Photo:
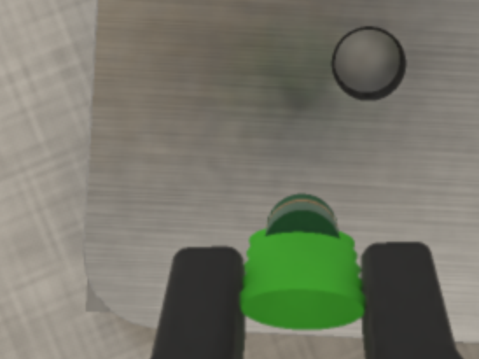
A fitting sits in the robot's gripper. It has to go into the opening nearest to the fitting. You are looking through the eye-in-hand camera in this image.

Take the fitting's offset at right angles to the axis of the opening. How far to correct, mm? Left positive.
-10.6 mm
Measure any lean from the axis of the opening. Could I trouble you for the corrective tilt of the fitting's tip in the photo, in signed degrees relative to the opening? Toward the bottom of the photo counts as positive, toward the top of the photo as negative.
-3.5°
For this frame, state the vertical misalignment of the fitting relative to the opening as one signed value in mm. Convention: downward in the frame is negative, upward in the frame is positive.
-16.8 mm
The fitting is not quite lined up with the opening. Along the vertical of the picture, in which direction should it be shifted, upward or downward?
Upward
